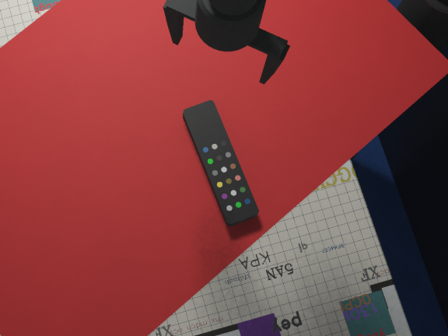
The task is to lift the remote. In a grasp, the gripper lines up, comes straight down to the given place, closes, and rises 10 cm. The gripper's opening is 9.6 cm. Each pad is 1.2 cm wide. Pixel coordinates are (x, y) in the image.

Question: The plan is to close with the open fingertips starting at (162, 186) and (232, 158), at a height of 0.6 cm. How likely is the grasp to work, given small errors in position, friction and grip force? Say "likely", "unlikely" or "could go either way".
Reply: unlikely
